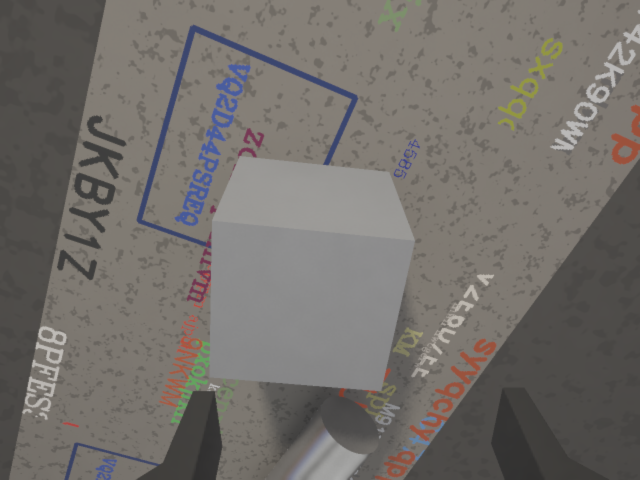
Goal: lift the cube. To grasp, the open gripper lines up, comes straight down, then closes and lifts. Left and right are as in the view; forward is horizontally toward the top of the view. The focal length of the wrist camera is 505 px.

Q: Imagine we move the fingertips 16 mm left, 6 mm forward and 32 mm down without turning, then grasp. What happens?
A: The fingers miss it, and close on air.
